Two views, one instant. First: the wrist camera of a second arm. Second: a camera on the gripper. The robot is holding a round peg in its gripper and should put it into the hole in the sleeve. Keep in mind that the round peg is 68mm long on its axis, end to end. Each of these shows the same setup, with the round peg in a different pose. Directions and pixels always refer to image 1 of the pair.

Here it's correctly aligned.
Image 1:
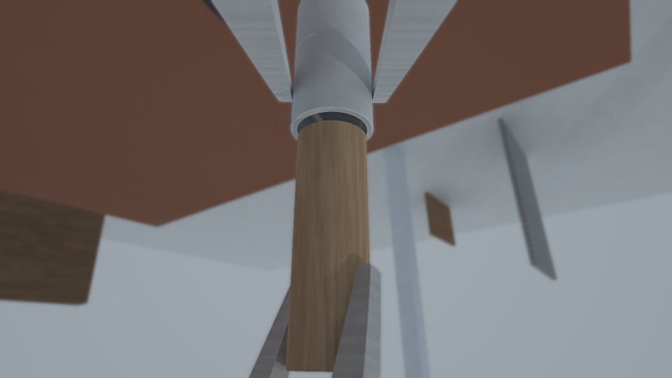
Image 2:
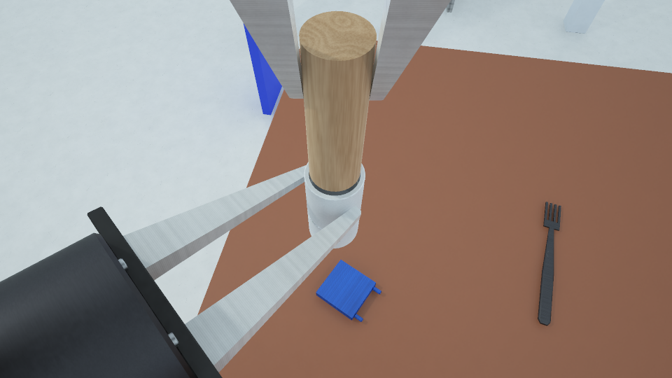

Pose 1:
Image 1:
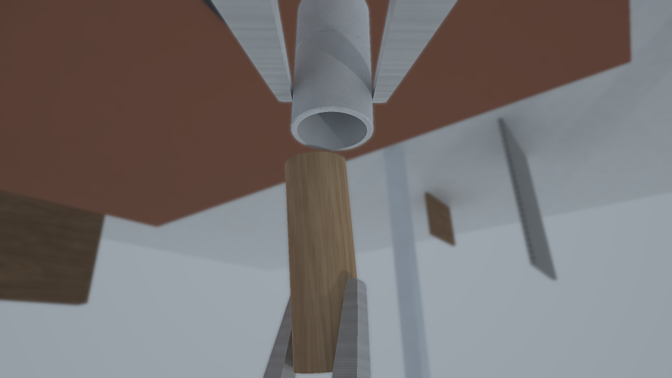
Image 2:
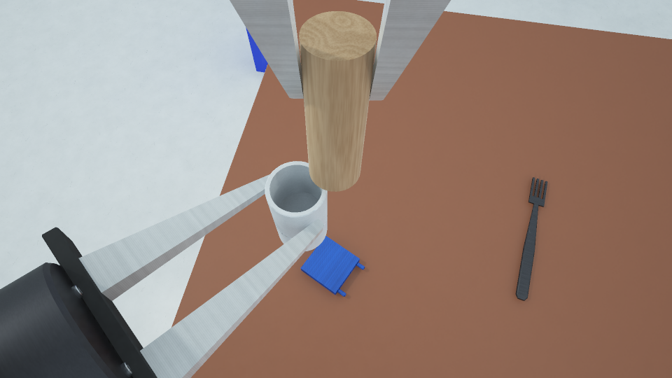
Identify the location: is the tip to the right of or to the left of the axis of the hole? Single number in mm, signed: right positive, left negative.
-5.5

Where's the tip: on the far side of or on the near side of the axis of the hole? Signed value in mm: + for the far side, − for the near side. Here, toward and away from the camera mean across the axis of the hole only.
17.3

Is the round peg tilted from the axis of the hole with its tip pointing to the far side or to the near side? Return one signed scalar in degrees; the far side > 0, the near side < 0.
-4.2
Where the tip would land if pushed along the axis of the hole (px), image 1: (315, 156)

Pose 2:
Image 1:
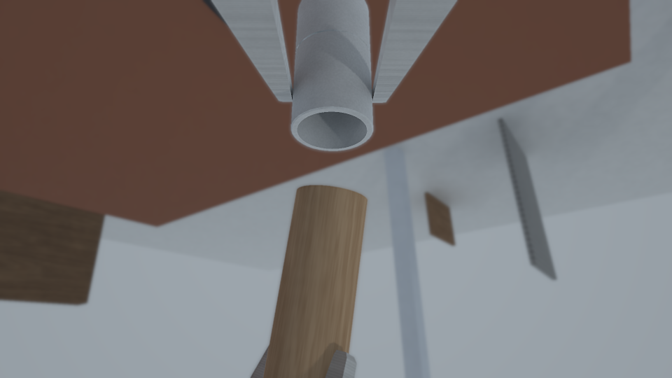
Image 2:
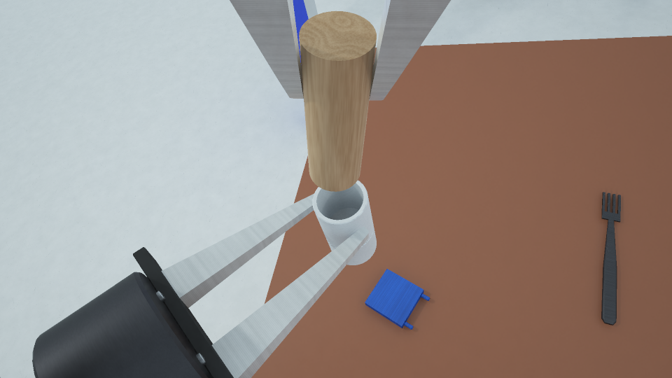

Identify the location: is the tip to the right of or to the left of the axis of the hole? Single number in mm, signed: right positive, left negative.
0.2

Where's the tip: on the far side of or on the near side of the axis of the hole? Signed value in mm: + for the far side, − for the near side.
2.0

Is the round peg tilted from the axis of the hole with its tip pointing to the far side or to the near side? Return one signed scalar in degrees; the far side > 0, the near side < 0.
-7.1
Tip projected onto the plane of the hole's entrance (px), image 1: (332, 134)

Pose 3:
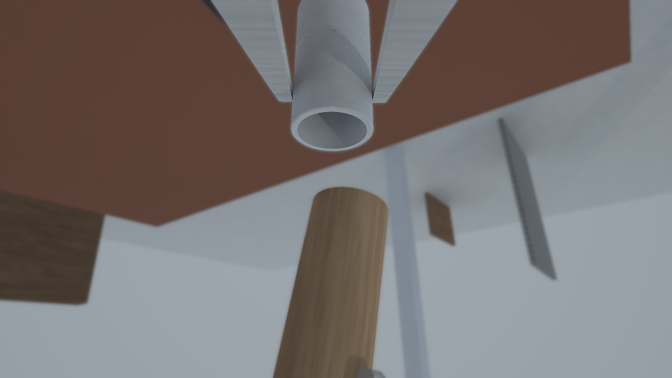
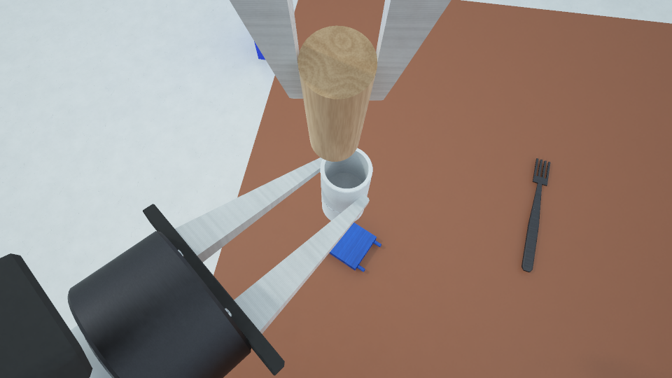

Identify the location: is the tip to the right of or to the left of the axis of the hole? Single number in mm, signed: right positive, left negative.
5.6

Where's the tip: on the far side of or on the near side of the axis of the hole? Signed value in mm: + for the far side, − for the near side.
-3.5

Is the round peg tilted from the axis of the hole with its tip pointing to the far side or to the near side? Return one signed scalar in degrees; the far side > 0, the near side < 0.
9.0
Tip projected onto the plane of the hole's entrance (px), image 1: (349, 125)

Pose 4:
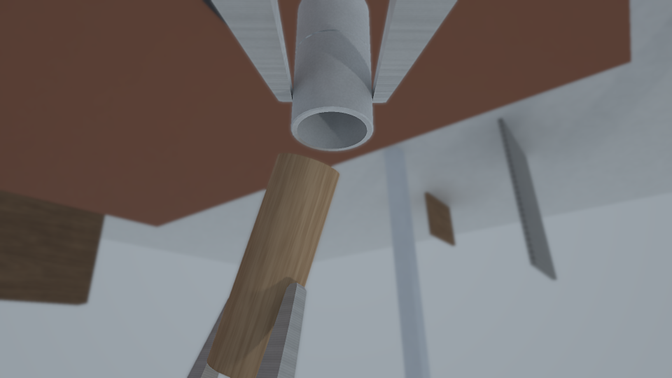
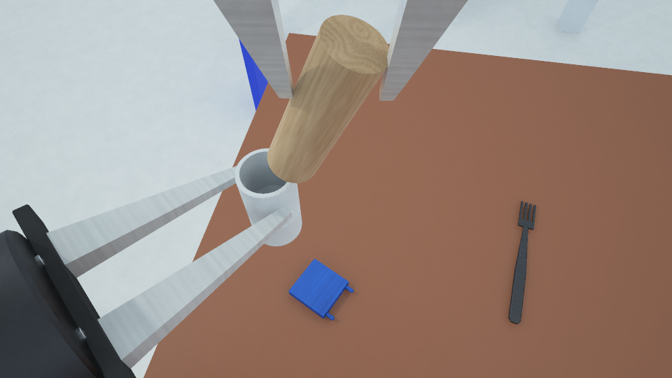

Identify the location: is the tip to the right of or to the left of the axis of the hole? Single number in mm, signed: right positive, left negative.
-7.4

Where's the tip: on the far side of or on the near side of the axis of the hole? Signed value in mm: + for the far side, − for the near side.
10.4

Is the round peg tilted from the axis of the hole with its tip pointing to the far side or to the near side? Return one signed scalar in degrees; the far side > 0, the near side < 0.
-13.0
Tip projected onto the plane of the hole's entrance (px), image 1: (309, 146)

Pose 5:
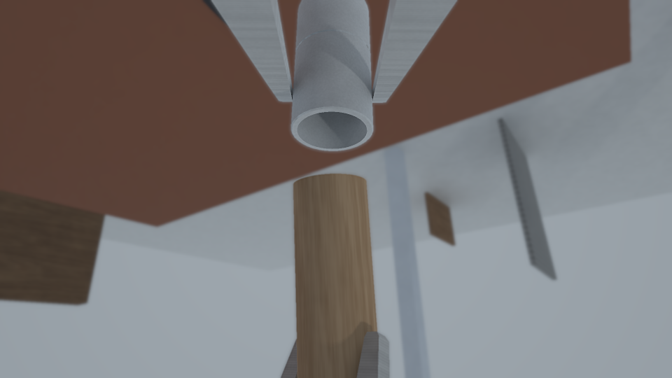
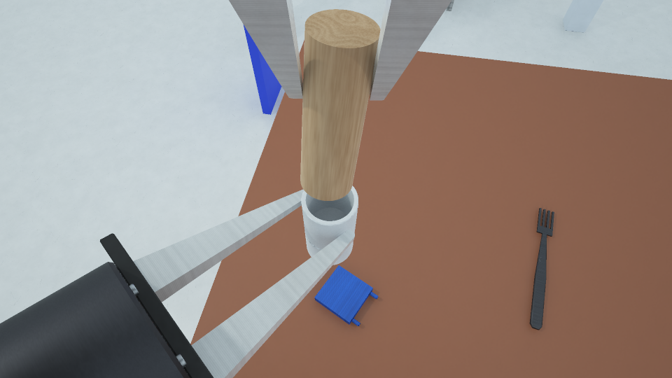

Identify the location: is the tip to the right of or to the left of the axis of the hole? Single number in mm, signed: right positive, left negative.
-0.5

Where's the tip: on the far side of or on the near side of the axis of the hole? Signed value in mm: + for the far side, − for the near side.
-2.4

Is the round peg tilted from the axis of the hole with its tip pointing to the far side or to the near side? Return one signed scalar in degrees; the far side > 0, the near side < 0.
-8.9
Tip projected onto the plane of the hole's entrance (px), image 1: (330, 127)
